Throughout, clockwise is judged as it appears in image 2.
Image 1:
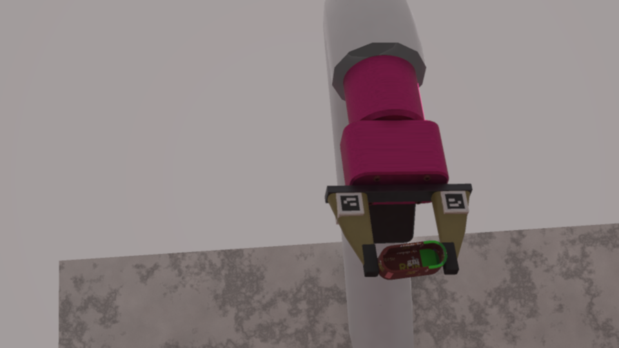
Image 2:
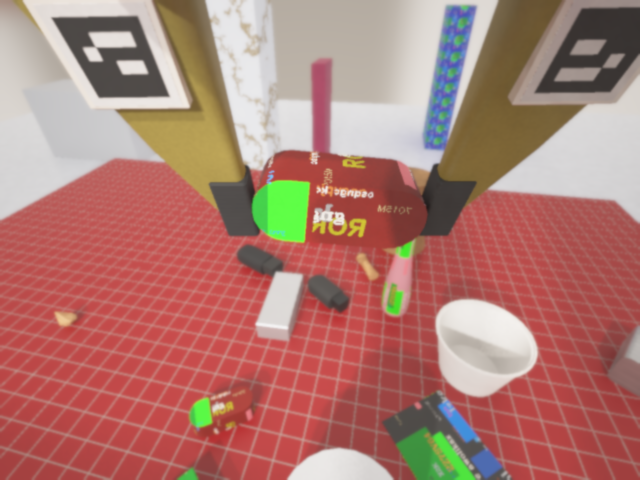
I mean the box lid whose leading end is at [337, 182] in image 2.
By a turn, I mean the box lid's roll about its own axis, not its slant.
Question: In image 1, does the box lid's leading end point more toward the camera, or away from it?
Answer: Toward

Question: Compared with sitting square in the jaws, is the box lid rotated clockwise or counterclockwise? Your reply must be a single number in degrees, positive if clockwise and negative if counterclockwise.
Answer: 5.7
